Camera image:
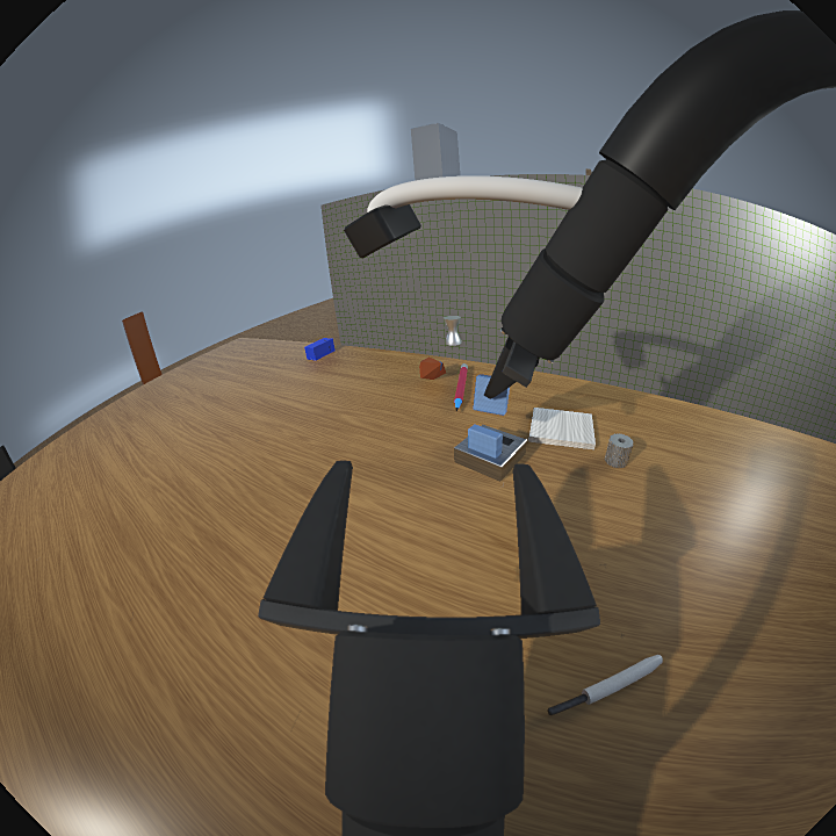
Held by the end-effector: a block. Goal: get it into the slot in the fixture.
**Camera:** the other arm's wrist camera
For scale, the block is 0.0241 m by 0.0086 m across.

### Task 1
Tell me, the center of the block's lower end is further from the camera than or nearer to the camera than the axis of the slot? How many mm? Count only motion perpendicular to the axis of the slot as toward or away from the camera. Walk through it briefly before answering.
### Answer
Bottom at (489, 411), slot at (497, 437)
Gap along the axis ≈ 21.2 mm
Pushed straight in, it lands at (489, 435)
Its miss has a component of 2.1 px further from the camera
Scale that way ≈ 0.71 px/mm
Offset = 2.1 / 0.71 = 3.0 mm
Answer: 3.0 mm further
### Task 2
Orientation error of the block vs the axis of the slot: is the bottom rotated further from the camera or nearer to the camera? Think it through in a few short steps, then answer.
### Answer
If it were straight, the block would be seen about 60° from end-on
It's seen about 74° from end-on
Its top leans 74 - 60 = 14° further from the camera, so its bottom points nearer to the camera
Answer: Nearer
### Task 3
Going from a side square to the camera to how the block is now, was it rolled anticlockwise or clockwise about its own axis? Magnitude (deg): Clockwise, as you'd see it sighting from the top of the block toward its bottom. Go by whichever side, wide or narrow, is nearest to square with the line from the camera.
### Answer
12° clockwise
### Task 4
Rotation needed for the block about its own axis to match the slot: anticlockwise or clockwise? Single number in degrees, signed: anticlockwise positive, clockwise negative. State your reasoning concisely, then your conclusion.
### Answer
Across its bottom, its midline runs from (475, 409) to (504, 414)
Matched to the slot, that would run from (477, 408) to (502, 415)
So it's rolled about 17° anticlockwise
Answer: -17
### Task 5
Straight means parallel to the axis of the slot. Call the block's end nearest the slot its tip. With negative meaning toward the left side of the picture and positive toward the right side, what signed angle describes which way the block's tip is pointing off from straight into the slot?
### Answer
-5°
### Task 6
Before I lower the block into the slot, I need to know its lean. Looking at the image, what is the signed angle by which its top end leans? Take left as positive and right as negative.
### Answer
-5°
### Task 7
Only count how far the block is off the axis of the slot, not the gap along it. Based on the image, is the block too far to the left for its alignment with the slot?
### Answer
Yes
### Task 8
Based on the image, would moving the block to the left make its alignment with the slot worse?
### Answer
Yes
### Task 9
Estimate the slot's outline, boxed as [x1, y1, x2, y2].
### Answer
[480, 430, 514, 445]
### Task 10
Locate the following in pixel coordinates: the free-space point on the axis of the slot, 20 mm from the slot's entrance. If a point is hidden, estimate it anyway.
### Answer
(498, 415)
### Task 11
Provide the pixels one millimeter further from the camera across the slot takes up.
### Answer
0.7
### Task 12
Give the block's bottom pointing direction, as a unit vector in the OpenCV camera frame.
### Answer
[-0.06, 0.94, 0.33]
